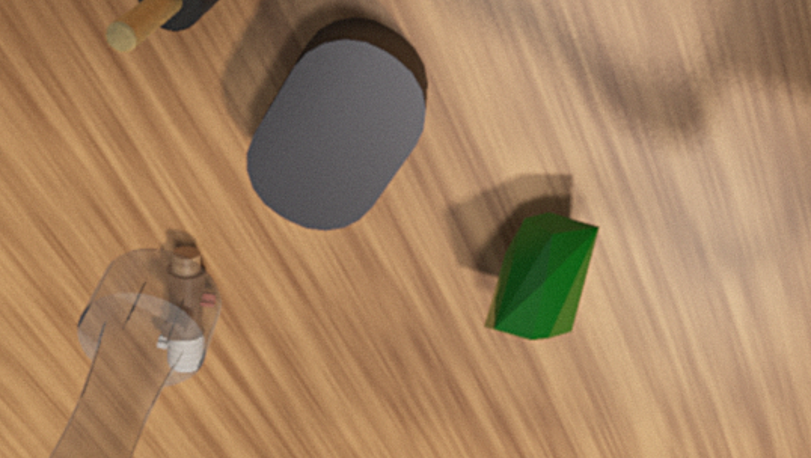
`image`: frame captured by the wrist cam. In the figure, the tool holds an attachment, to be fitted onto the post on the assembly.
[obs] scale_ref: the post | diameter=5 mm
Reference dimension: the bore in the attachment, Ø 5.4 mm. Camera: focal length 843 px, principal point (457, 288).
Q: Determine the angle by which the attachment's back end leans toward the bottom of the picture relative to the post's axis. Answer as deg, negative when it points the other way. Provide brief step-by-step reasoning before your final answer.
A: Leading end at (162, 295)
20 mm back along its center line: (114, 407)
If it were straight, that would be at (108, 392)
The difference has a component of 16.7 px toward the bottom of the picture
At about 7.52 px/mm, that's 16.7 / 7.52 = 2.2 mm
Its back end leans asin(2.2 / 20) = 6° that way, so its leading end points toward the top of the picture
=> 6
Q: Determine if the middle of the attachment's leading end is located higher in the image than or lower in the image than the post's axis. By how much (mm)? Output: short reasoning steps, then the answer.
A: Leading end at (162, 295), post at (120, 38)
Gap along the axis ≈ 45.3 mm
Pushed straight on, it lands at (238, 158)
Its miss has a component of 122.7 px toward the bottom of the picture
Scale that way ≈ 5.88 px/mm
Offset = 122.7 / 5.88 = 20.9 mm
=> Lower, 20.9 mm
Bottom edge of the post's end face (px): (123, 53)
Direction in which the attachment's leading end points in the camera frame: [-0.01, -0.61, 0.79]
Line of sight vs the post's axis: 25 deg
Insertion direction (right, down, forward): [-0.01, -0.52, 0.86]
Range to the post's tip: 15.2 cm
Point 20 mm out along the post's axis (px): (72, 75)
